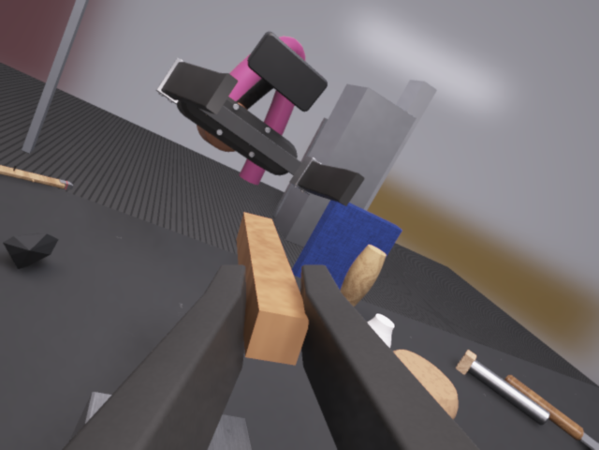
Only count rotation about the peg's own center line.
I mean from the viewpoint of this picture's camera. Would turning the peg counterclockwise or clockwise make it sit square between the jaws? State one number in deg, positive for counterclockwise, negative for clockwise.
16
